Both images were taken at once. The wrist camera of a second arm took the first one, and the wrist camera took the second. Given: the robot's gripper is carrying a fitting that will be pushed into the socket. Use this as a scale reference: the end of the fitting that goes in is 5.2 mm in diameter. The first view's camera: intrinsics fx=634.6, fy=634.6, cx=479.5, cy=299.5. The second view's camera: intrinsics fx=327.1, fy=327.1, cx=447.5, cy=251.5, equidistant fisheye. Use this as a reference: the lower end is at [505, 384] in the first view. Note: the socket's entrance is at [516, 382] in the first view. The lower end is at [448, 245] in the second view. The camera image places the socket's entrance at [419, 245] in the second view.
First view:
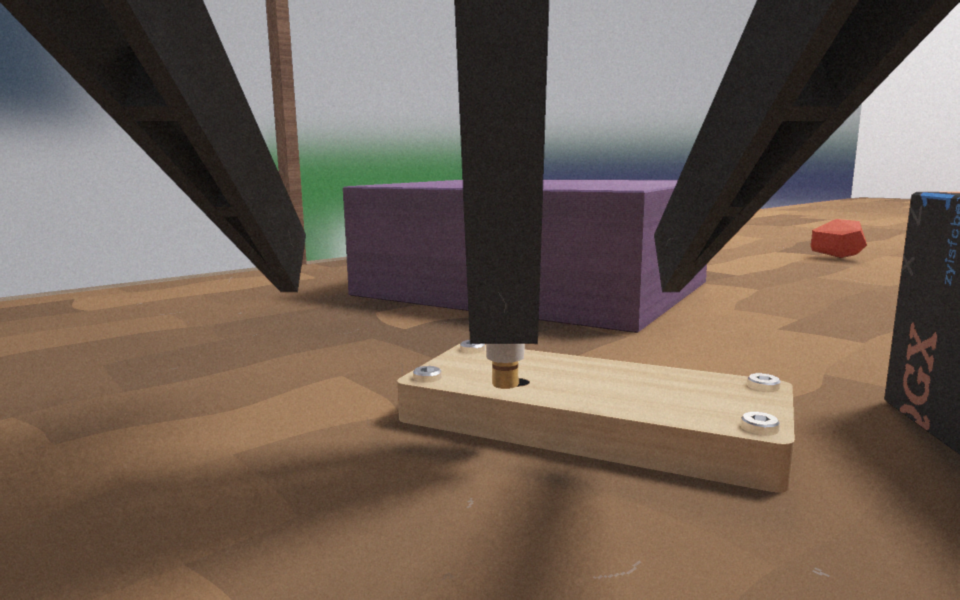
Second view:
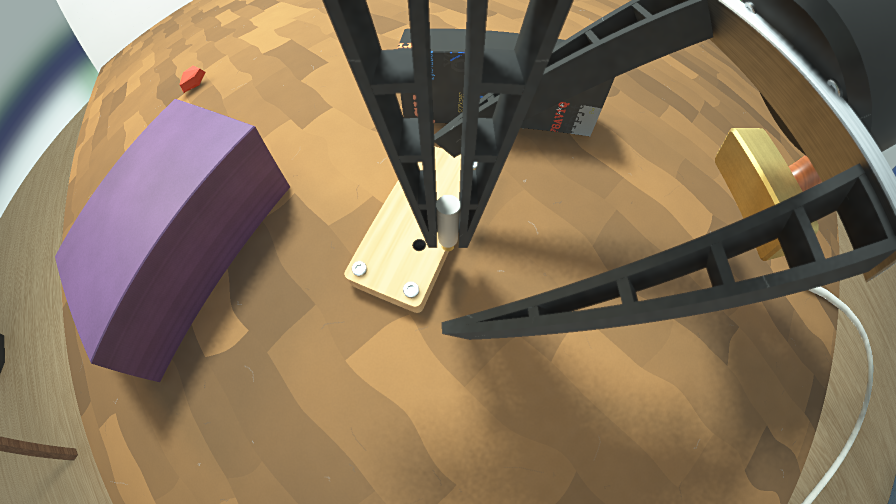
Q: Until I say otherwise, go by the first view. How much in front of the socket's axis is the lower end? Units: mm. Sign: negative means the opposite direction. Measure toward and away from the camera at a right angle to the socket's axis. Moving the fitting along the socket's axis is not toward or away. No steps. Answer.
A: 11.7
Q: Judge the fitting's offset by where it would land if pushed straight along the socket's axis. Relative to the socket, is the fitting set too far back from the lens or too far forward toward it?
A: Too far forward toward the lens, 11.7 mm.
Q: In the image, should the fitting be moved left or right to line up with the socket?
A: Right
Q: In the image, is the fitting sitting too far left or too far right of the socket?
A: Left
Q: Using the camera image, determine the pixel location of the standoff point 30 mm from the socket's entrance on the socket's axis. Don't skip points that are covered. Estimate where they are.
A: [516, 243]
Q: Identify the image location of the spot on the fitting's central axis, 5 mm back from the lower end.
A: [505, 360]
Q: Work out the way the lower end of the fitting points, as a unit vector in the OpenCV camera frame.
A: [0.01, 0.98, 0.21]
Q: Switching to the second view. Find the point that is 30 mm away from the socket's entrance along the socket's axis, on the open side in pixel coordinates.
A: [412, 202]
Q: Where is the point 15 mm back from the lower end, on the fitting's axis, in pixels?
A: [448, 226]
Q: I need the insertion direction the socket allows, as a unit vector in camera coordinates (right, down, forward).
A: [0.00, 0.45, 0.89]
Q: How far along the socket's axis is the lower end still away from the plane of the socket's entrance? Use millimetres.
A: 3.7 mm
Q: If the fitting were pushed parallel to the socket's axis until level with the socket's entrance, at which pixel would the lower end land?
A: [448, 250]
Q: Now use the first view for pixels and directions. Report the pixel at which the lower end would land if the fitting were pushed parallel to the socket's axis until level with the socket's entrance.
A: [505, 402]
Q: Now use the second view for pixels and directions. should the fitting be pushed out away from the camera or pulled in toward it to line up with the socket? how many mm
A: pushed out away from the camera, 3.4 mm
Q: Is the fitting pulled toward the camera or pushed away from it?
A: pulled
